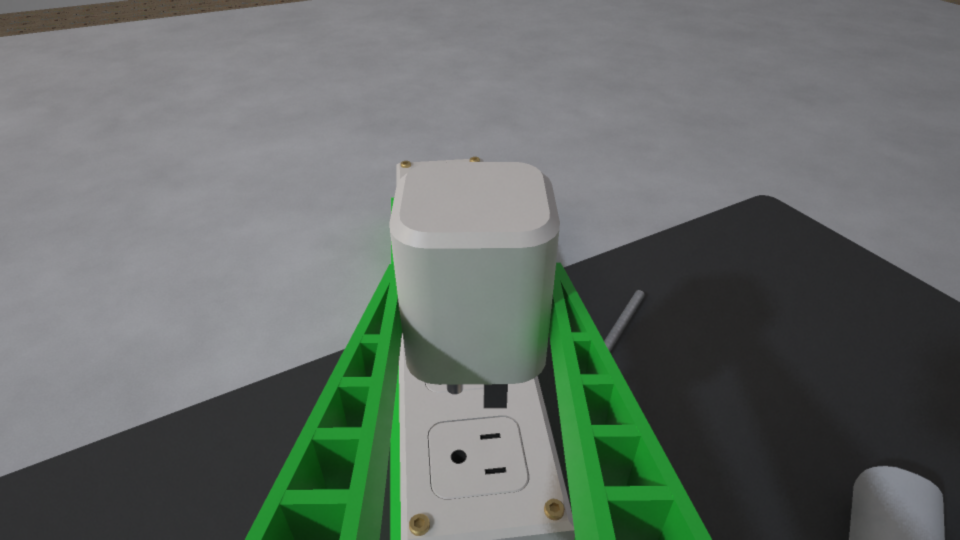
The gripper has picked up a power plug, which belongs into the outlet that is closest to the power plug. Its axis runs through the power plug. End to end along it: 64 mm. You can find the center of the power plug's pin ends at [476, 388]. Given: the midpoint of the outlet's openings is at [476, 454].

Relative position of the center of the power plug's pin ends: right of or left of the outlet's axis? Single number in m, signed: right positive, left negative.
0.000
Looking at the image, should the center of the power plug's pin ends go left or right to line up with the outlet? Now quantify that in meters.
0.000 m
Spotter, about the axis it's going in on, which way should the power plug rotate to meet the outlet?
Counterclockwise
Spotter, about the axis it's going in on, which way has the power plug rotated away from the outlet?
Clockwise
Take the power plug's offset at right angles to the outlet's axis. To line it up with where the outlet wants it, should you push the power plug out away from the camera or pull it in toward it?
Push out
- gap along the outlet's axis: 0.035 m
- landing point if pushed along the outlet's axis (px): [476, 459]
